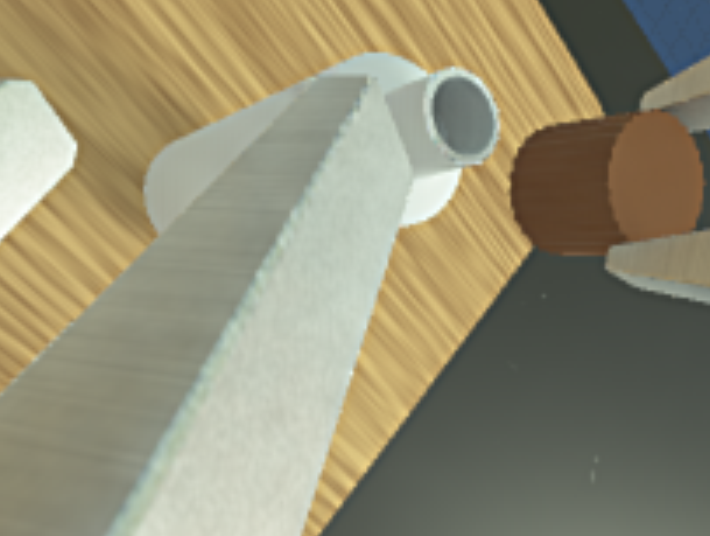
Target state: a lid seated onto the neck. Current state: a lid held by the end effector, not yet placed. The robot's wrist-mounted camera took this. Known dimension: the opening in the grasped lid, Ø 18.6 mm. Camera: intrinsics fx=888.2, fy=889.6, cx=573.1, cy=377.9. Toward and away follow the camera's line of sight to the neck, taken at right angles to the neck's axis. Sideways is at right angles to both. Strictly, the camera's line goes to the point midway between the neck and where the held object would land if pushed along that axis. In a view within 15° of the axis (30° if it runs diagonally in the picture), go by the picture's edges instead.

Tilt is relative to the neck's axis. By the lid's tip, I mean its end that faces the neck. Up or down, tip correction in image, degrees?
Down 4.8°
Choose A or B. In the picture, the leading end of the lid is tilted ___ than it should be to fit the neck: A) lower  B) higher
B
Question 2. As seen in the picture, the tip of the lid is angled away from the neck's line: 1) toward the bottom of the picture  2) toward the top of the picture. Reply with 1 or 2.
2
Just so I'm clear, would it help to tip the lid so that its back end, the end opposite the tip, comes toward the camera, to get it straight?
No
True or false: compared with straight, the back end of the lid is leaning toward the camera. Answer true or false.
true
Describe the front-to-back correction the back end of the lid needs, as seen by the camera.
Leaning away from the camera
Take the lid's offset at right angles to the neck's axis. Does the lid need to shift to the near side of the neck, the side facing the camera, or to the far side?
near
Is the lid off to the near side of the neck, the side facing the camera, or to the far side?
far
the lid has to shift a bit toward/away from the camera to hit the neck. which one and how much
toward, 10.2 mm
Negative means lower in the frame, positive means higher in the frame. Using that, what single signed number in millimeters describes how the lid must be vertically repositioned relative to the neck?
+16.7 mm
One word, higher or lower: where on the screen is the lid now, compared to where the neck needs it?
lower
